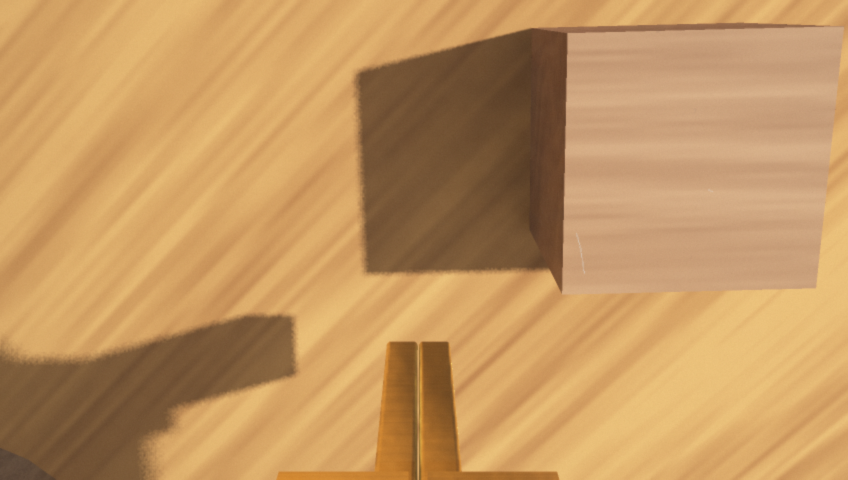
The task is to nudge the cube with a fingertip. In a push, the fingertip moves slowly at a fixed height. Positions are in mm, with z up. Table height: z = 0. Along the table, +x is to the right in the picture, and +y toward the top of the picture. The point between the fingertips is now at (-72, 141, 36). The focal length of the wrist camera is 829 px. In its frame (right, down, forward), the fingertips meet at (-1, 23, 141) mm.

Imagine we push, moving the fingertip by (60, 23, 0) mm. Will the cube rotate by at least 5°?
Yes

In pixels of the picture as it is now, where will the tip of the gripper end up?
(787, 244)
